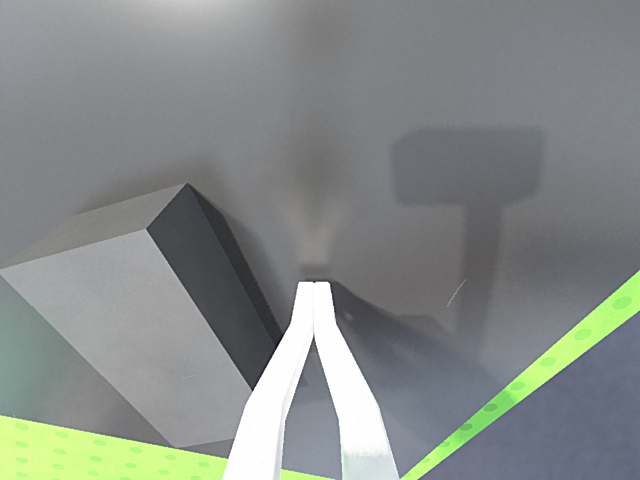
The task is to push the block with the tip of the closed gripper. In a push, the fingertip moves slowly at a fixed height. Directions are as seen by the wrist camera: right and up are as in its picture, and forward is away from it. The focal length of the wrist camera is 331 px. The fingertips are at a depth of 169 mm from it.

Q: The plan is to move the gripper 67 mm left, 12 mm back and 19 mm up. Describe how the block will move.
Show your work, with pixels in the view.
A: The push goes from (314, 289) to (173, 253).
In the view, it goes mostly left.
The center of mass is at (180, 330). Projected to the push's height, it's at (189, 312).
The push's line passes above the center of mass.
Pushing left, above the center of mass, turns it counterclockwise.
Answer: It slides, and turns counterclockwise by about 25° (seen from above).
